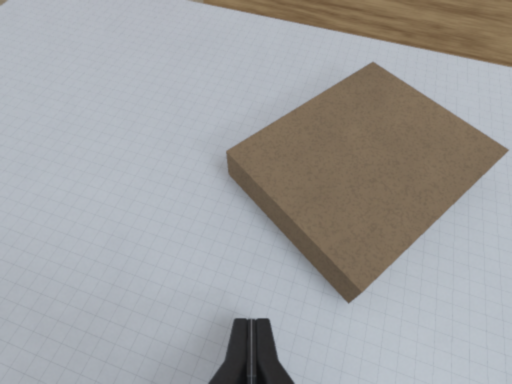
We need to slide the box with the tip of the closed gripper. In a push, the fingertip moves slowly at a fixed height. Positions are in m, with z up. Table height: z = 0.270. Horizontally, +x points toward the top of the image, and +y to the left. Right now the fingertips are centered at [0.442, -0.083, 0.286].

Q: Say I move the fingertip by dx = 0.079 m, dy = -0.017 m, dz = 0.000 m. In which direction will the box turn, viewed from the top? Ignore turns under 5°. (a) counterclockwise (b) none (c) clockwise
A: c

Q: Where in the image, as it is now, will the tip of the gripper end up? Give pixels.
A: [281, 184]
